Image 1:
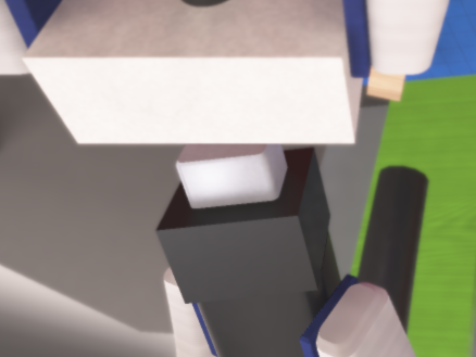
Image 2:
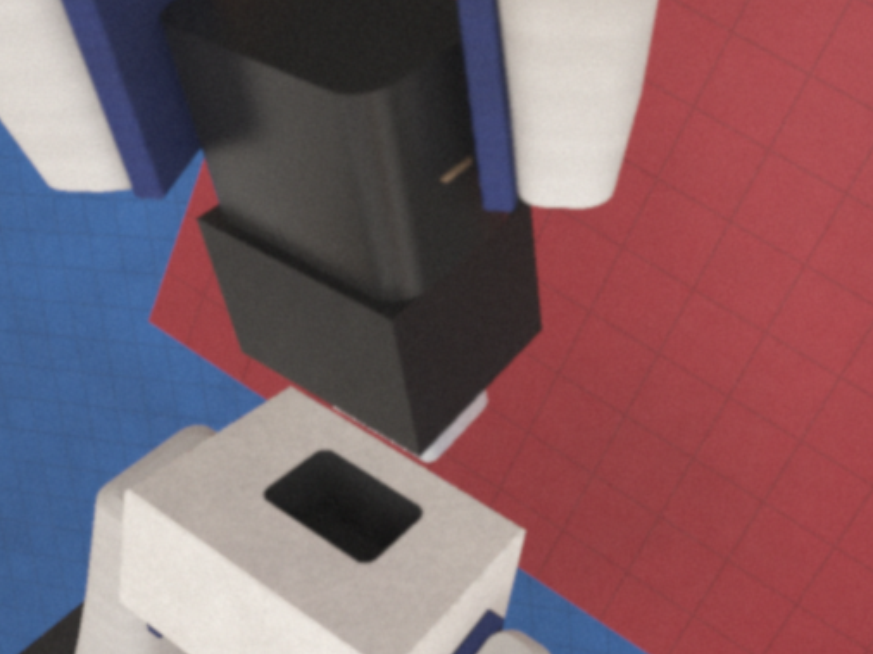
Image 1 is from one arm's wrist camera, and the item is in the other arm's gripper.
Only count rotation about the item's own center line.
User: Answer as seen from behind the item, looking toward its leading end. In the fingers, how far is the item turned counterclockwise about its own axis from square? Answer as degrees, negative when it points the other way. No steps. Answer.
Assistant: -29

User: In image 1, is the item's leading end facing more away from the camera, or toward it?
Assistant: Toward
